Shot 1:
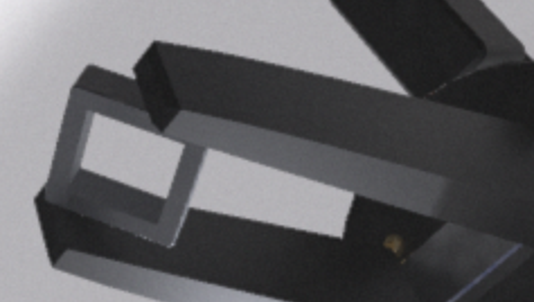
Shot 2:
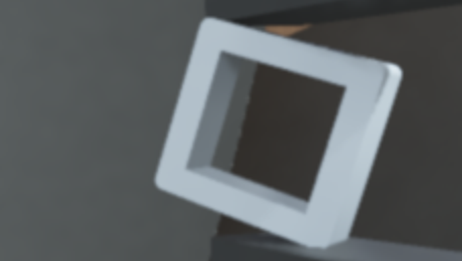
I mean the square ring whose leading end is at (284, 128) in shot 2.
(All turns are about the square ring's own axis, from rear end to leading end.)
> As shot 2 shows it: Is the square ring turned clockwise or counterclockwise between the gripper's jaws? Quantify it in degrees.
Clockwise, 19°
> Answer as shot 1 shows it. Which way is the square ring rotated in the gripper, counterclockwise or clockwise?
Counterclockwise
